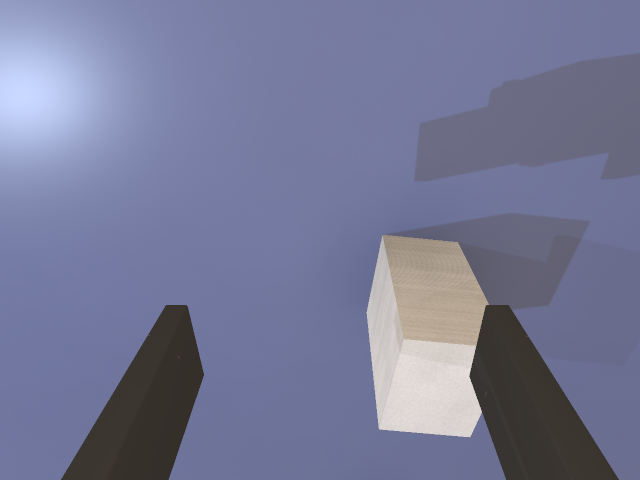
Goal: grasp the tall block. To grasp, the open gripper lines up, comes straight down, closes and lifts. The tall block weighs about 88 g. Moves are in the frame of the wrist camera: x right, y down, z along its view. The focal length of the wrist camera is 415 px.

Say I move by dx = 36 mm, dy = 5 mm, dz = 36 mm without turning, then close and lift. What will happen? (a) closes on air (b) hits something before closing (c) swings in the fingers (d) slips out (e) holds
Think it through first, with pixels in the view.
Open fingertips: (338, 329) and (546, 329)
Their height above the table: 59 mm
Way in: clear.
The fingers overlap it by 6 mm from their tips.
Width at the pads: 34 mm
Once gripped, the pads press on it head-on.
Weight: about 88 g
Center of mass: (422, 326), 19 mm horizontally from the middle of where it's gripped
The pads can hold that.
Answer: e
